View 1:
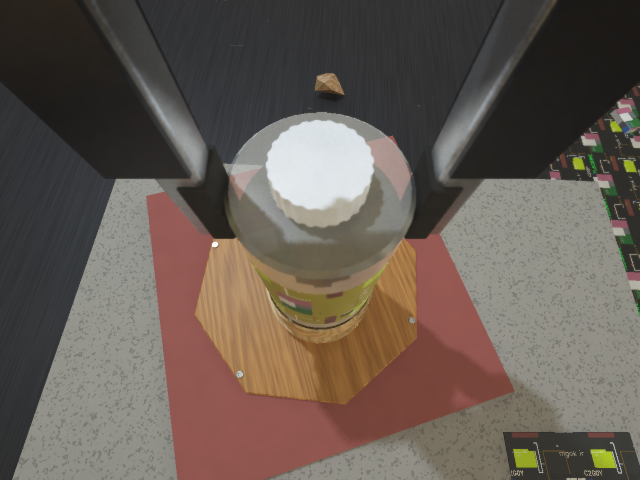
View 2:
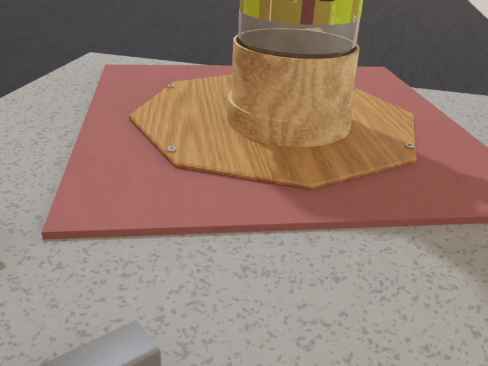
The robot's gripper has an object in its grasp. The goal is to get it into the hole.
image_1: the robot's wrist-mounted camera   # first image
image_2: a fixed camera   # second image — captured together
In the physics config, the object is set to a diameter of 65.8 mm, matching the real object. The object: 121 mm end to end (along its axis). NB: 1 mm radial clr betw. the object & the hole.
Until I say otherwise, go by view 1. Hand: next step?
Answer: It's lined up and straight, so push it straight in.

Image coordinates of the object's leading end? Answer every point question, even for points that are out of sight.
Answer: (320, 275)

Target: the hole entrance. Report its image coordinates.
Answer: (319, 275)

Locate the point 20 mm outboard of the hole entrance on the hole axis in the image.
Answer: (319, 265)

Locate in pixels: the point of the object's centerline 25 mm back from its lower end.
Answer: (320, 263)

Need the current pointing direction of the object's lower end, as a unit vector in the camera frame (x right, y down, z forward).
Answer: [0.00, 0.38, 0.92]

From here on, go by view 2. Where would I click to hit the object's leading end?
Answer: (296, 42)

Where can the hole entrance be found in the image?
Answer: (295, 42)

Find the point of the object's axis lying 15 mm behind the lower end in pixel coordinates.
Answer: (299, 14)

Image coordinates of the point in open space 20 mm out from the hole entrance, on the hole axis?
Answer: (299, 5)

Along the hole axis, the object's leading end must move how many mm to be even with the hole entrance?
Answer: 0.1 mm

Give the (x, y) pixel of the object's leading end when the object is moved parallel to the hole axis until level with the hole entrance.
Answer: (296, 42)

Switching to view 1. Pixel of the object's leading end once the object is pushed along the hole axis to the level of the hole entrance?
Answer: (320, 275)
